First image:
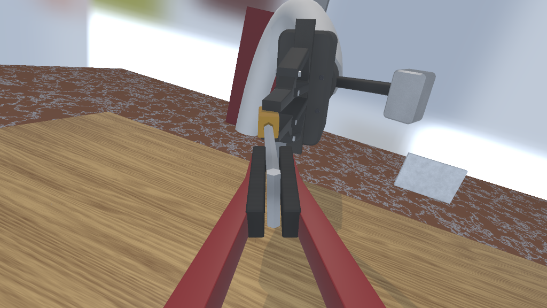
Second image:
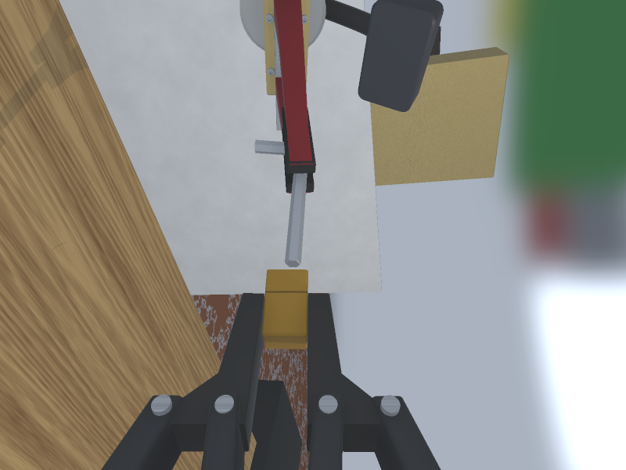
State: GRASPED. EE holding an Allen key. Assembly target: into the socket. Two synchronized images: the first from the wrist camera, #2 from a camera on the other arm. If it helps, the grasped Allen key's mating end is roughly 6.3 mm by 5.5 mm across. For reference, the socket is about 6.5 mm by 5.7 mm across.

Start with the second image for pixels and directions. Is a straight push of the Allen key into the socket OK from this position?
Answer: Not yet. Swing the Allen key's tail end 2 degrees to the left, pivoting on its tip. Roll it 3 degrees clockwise, as seen from its tail end. Move the Allen key 1.5 mm to the left. Then push it straight in.
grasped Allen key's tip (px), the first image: (268, 128)
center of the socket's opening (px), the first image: (268, 127)
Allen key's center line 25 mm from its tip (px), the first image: (269, 143)
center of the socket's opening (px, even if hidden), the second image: (288, 279)
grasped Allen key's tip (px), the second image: (292, 263)
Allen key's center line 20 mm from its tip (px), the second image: (296, 222)
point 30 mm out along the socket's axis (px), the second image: (290, 216)
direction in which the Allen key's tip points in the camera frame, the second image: [-0.04, 0.81, -0.58]
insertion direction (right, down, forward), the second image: [0.00, 0.80, -0.59]
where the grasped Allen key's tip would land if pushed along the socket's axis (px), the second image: (292, 279)
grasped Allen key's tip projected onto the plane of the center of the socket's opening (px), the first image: (268, 125)
